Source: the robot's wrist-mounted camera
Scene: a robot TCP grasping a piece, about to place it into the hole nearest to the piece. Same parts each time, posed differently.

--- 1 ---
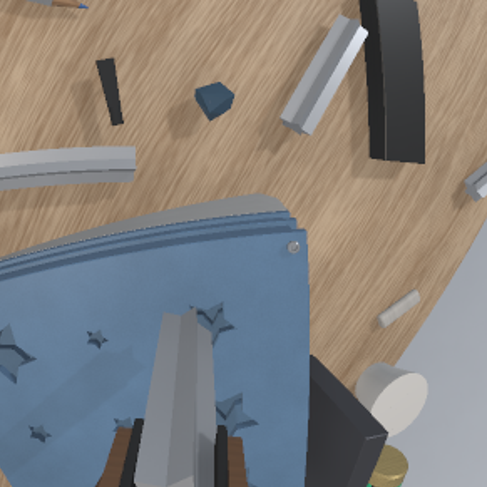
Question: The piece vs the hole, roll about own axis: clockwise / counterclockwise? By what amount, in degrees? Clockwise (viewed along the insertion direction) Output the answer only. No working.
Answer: counterclockwise, 2 degrees
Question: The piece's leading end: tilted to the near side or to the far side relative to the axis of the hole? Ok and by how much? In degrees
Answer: far side, 2 degrees
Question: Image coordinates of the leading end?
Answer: (184, 329)
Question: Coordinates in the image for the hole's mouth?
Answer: (209, 324)
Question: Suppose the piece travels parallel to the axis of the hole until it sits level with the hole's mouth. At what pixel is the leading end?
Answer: (185, 315)
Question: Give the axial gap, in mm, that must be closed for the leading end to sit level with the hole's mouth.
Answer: 11.7 mm

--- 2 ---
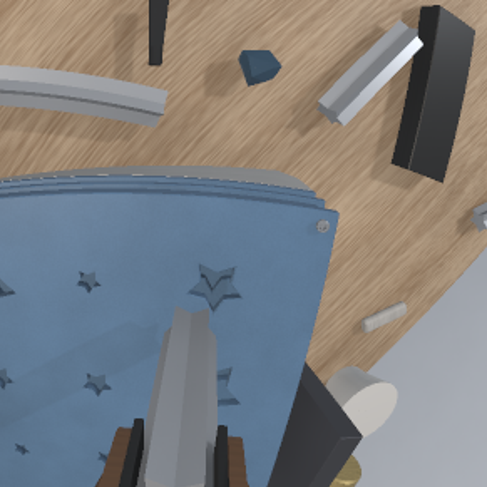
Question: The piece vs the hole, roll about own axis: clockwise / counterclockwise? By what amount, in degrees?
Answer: 0 degrees
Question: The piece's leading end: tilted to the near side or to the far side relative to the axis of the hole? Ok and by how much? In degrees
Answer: far side, 3 degrees
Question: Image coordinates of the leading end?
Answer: (190, 327)
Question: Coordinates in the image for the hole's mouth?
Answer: (215, 288)
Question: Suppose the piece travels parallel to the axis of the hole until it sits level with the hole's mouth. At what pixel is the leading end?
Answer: (191, 317)
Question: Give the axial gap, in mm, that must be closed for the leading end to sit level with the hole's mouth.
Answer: 7.3 mm
